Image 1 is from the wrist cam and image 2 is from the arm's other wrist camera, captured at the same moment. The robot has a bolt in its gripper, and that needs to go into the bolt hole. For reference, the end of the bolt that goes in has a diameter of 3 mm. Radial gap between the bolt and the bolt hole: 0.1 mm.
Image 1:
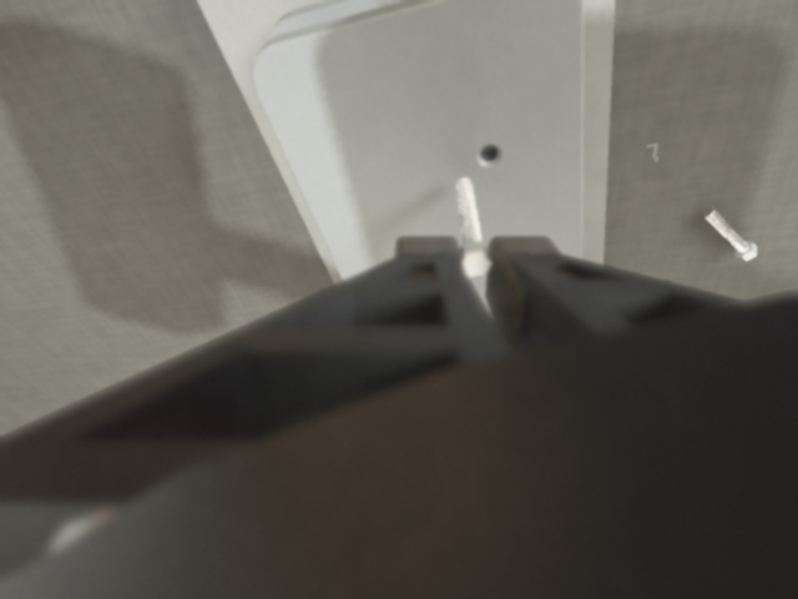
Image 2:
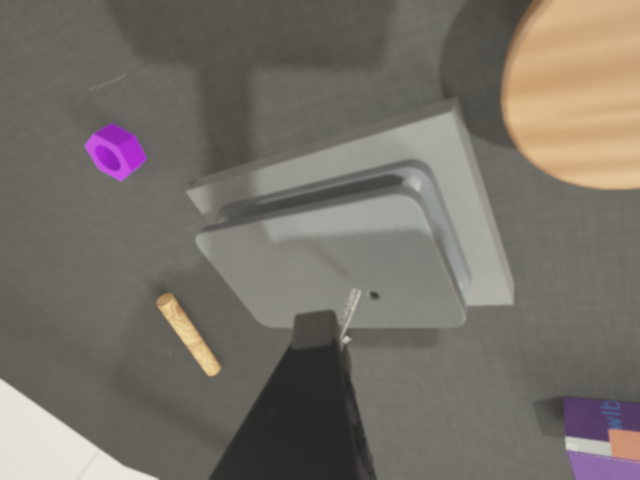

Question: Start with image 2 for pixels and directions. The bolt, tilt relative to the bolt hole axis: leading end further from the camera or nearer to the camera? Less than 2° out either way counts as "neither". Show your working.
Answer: If it were straight, the bolt would be seen about 53° from end-on
It's seen about 53° from end-on
Its rear end leans 53 - 53 = 0°
Final answer: neither
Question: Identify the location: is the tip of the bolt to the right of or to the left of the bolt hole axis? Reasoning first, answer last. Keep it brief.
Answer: Leading end at [356, 291], bolt hole at [373, 296]
Gap along the axis ≈ 2.8 mm
Pushed straight in, it lands at [358, 285]
Its miss has a component of 17.7 px to the left
Scale that way ≈ 3.05 px/mm
Offset = 17.7 / 3.05 = 5.8 mm
Final answer: Left
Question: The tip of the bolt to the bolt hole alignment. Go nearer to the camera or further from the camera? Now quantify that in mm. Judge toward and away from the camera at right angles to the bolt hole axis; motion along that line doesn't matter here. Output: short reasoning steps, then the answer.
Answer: Image 2: leading end at [356, 291], bolt hole at [373, 296]
Image 1: leading end at [464, 184], bolt hole at [489, 155]
Let g be the gap along the axis, d the offset away from image 2's camera, and s the offset to the right in image 2
s ≈ -5.8 mm
In image 2 it looks 0.6 mm out along the axis: 0.79 g + 0.61 d + 0.02 s = 0.6
In image 1 it looks -5.6 mm across the axis (right is positive): 0.75 d + 0.67 s = -5.6
Solving: g = 2.7 mm, d = -2.3 mm
Final answer: Further, 2.3 mm
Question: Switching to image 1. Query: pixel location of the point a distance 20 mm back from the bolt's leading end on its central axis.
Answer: [474, 254]
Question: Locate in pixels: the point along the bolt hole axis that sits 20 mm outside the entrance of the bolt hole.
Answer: [504, 221]
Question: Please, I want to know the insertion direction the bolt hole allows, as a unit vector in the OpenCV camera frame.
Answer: [0.00, -0.70, 0.71]
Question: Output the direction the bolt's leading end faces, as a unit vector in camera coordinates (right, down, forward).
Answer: [0.00, -0.70, 0.71]
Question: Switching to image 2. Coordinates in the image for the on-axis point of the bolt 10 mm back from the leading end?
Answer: [346, 315]
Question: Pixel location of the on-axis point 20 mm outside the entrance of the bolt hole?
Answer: [354, 346]
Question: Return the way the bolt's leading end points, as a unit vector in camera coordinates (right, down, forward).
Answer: [0.35, -0.64, 0.69]
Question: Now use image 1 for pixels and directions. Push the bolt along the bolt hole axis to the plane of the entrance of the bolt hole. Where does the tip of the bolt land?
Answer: [462, 176]
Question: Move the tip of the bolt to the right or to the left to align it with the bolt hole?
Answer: Right
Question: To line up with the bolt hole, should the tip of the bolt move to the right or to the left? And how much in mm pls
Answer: Right, 5.5 mm
